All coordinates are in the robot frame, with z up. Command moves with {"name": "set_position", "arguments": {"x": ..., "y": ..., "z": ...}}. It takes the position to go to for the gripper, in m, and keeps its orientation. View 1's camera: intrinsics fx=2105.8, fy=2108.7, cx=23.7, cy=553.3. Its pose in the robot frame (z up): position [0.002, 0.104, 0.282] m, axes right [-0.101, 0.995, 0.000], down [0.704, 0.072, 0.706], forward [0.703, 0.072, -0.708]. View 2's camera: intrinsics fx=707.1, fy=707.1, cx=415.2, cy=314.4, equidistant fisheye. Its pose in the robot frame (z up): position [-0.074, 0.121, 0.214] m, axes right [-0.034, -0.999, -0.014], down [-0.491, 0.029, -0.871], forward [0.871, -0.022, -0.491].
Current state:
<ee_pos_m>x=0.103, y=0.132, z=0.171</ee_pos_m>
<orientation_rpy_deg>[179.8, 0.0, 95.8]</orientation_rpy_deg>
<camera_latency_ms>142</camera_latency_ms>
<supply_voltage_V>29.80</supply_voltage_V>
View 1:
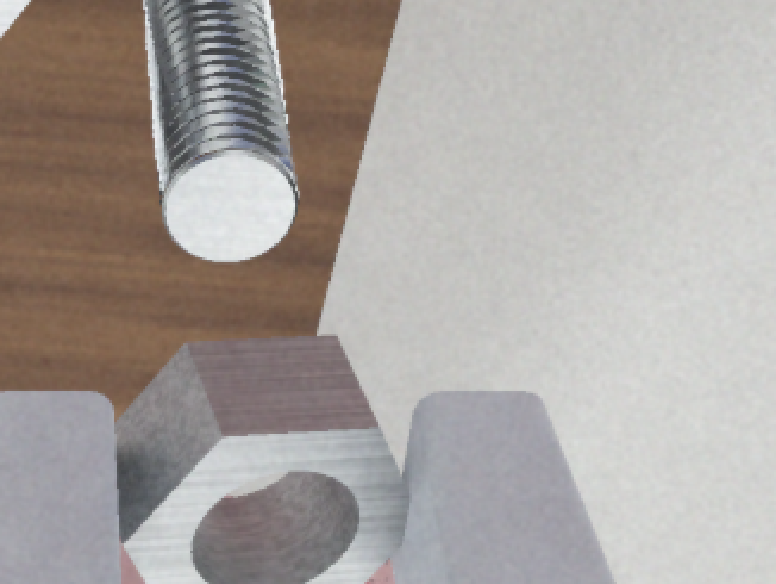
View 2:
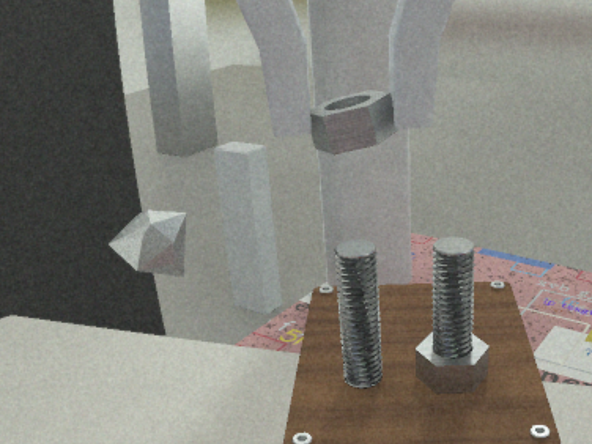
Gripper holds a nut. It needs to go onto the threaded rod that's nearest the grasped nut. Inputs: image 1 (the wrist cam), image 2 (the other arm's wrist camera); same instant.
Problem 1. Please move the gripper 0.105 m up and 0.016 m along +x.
{"name": "set_position", "arguments": {"x": 0.119, "y": 0.132, "z": 0.276}}

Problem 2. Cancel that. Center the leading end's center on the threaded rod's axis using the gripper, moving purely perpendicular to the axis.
{"name": "set_position", "arguments": {"x": 0.105, "y": 0.134, "z": 0.171}}
